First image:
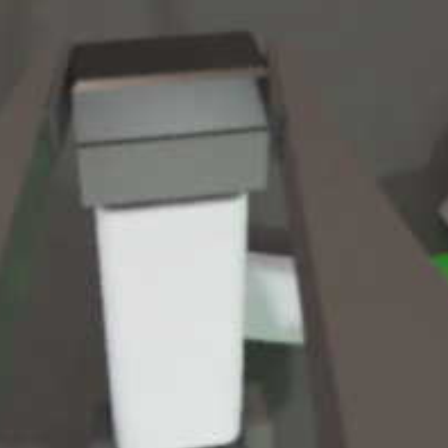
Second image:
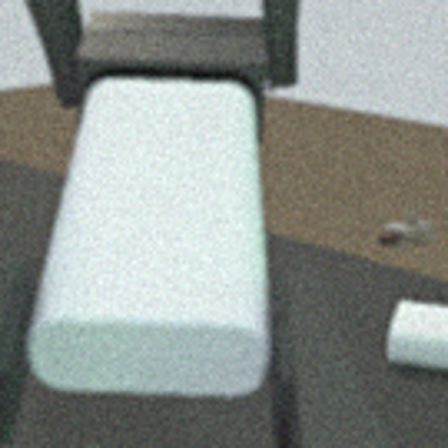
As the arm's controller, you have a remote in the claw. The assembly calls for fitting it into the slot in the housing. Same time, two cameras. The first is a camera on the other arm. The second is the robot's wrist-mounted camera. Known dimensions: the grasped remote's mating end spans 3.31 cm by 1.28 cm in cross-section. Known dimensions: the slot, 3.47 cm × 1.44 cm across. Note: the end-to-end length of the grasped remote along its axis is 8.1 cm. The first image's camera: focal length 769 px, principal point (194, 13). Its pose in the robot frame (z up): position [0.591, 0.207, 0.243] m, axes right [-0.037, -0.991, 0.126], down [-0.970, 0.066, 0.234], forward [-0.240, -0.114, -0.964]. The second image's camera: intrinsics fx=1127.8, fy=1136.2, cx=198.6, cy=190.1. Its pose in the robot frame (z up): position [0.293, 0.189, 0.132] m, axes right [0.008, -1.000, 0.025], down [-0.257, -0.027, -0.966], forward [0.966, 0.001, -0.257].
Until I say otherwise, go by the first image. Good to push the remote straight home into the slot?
Yes. It's lined up and straight, so guide it straight in.
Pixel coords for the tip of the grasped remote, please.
(171, 187)
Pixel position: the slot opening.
(170, 170)
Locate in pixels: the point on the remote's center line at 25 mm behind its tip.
(173, 271)
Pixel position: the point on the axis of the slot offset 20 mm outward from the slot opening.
(172, 240)
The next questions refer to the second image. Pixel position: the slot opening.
(171, 101)
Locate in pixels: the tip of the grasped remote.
(170, 110)
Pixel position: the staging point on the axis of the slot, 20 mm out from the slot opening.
(167, 144)
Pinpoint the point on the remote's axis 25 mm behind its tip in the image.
(165, 168)
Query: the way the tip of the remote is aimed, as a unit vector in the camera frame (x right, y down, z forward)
[0.01, -0.47, 0.88]
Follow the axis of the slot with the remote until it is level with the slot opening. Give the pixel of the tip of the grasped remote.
(171, 101)
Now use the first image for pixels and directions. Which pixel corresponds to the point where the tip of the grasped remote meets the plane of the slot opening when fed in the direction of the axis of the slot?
(170, 170)
